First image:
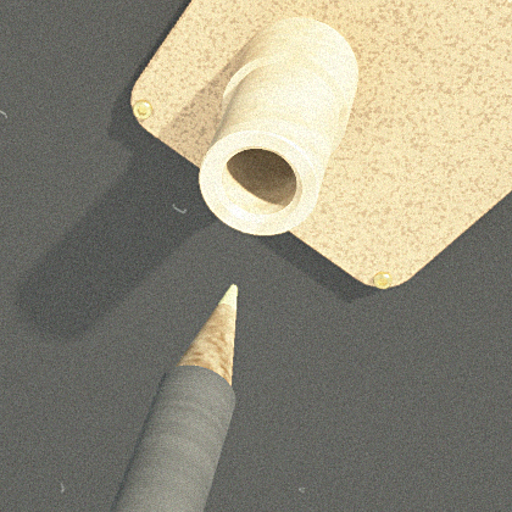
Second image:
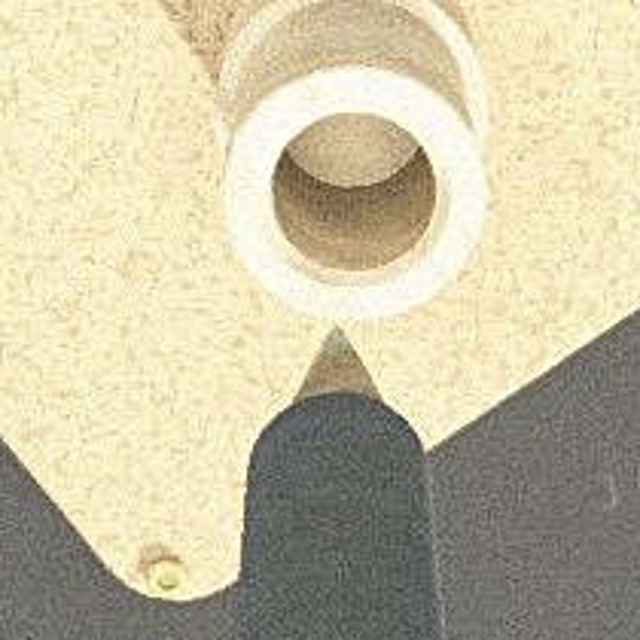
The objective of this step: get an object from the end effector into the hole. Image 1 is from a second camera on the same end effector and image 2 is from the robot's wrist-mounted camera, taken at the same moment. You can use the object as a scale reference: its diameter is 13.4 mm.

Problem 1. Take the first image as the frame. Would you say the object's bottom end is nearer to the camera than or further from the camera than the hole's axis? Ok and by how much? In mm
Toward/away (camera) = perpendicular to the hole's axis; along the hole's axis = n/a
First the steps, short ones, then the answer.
The first image: leading end at [233, 287], hole at [257, 185]
The second image: leading end at [337, 334], hole at [353, 195]
Let g be the gap along the axis, d the offset away from the first image's camera, and s the offset to the right in the first image
s ≈ 2.3 mm
In the first image it looks 19.4 mm out along the axis: 0.55 g + 0.83 d - 0.01 s = 19.4
In the second image it looks 11.6 mm out along the axis: 0.29 g - 0.57 d + 0.77 s = 11.6
Solving: g = 34.7 mm, d = 0.4 mm
Final answer: Further, 0.4 mm
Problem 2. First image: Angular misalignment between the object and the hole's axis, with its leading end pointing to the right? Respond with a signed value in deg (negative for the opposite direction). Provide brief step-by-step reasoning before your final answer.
Leading end at [233, 287]
50 mm back along its center line: [167, 480]
If it were straight, that would be at [166, 481]
The difference has a component of 0.8 px to the right
At about 6.46 px/mm, that's 0.8 / 6.46 = 0.1 mm
Its tail end leans asin(0.1 / 50) = 0° that way
Final answer: 0
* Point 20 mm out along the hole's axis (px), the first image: [238, 238]
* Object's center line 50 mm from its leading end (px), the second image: [339, 598]
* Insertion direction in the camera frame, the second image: [-0.04, -0.26, 0.96]
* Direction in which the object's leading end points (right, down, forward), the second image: [-0.05, -0.27, 0.96]
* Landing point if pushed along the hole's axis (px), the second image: [337, 213]
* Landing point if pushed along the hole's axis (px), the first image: [267, 190]
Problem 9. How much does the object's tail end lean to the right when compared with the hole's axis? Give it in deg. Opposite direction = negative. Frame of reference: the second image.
0
